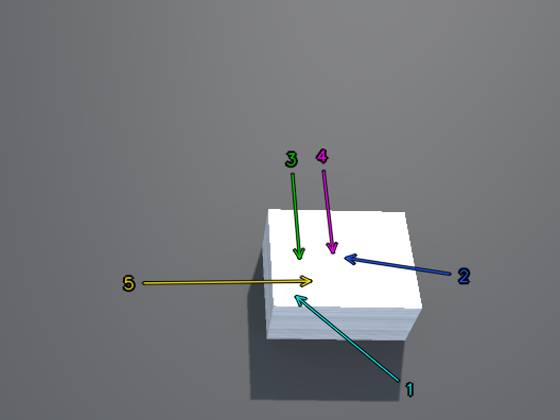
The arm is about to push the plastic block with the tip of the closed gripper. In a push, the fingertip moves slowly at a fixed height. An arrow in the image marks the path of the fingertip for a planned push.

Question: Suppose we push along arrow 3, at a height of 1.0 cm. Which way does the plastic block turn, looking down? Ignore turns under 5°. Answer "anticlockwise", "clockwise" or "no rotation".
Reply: anticlockwise
